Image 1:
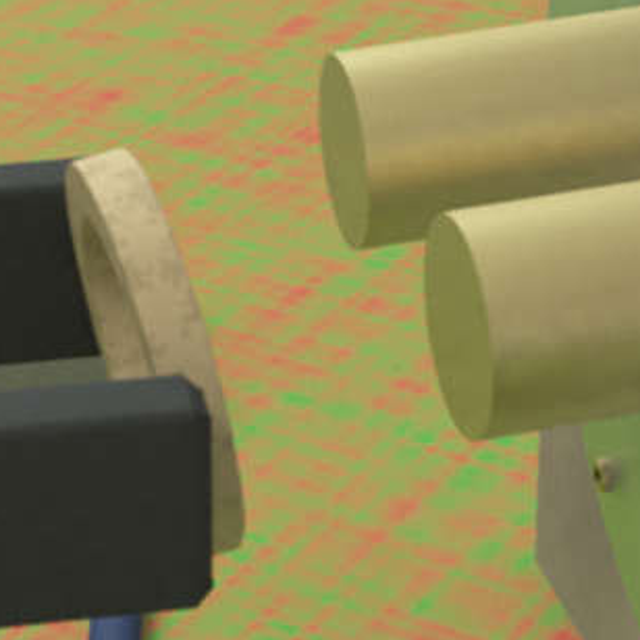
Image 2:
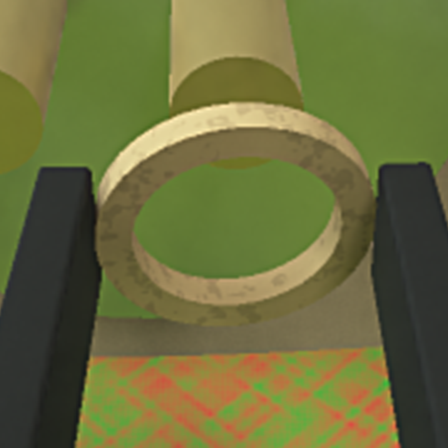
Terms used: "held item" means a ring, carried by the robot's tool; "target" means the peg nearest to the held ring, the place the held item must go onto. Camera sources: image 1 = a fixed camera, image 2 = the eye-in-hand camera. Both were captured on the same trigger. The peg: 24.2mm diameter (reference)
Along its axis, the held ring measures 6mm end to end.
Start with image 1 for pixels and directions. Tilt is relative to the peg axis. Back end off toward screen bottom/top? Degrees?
Toward screen bottom, 7°
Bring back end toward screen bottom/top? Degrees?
Toward screen top, 7°
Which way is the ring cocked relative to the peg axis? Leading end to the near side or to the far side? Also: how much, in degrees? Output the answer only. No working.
1 deg to the far side
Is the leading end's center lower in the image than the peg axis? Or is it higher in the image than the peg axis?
higher
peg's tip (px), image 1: (456, 328)
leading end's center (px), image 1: (178, 351)
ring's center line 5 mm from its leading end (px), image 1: (132, 364)
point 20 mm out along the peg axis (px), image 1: (270, 359)
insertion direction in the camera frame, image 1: [0.98, -0.17, 0.09]
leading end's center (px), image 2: (233, 210)
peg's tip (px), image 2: (236, 115)
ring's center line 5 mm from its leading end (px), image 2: (237, 233)
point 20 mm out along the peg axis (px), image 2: (242, 182)
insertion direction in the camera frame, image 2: [-0.05, -0.49, 0.87]
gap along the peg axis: 29 mm
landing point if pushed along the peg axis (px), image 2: (226, 107)
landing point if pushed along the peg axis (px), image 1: (451, 306)
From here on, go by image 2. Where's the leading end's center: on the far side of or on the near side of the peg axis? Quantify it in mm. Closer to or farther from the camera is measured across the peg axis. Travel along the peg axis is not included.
2 mm to the near side
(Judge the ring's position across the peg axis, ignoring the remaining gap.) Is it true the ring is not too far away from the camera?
Yes
